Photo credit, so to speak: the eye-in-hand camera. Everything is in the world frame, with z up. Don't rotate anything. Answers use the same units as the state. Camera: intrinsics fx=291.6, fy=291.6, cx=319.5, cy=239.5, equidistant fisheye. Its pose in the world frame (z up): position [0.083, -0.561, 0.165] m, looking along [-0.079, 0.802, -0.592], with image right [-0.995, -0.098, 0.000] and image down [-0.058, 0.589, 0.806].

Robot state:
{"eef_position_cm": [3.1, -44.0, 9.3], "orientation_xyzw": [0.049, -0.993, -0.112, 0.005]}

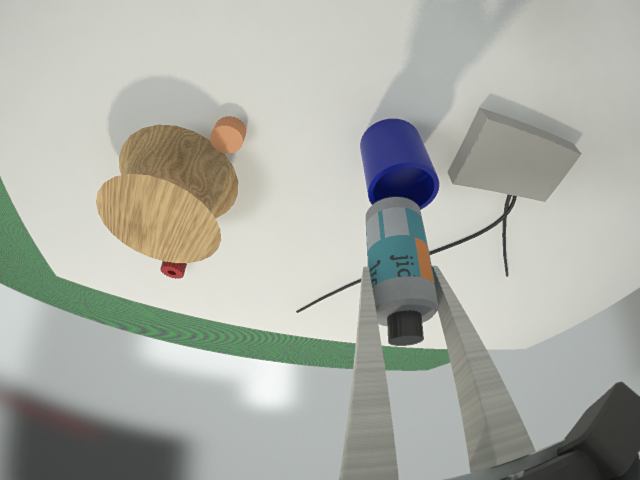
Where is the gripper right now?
[3.1, -44.0, 9.3]
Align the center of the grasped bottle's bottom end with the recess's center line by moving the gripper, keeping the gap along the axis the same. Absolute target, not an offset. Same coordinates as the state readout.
[2.6, -45.2, 9.3]
